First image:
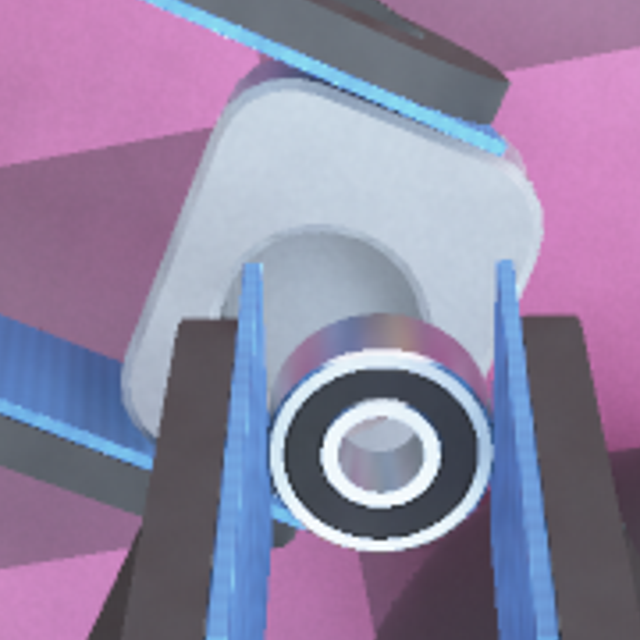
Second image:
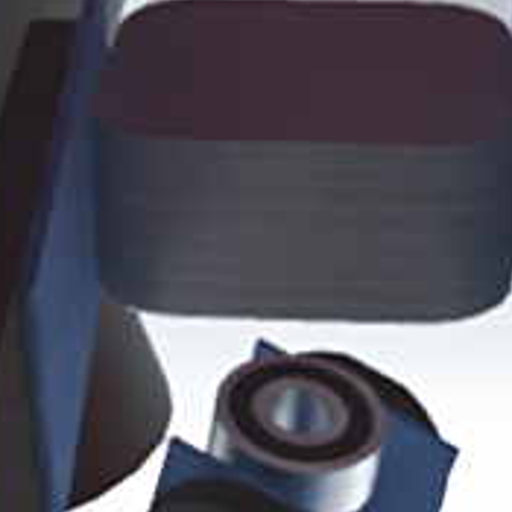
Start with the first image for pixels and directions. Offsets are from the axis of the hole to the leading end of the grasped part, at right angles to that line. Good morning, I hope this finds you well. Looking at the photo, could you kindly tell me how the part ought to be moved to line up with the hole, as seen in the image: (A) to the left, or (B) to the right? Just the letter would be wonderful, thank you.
A

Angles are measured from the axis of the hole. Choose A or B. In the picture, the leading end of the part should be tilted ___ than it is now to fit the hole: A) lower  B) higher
A

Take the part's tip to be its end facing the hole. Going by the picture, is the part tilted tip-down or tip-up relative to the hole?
tip-up
